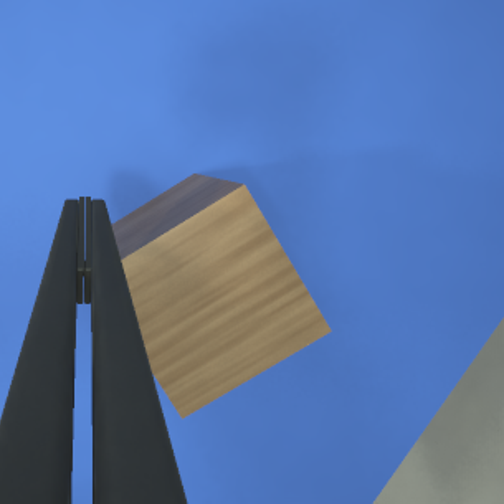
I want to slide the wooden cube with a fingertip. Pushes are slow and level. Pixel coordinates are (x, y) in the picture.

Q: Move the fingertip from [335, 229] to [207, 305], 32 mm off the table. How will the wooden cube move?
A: It slides, and turns clockwise by about 50° (seen from above).
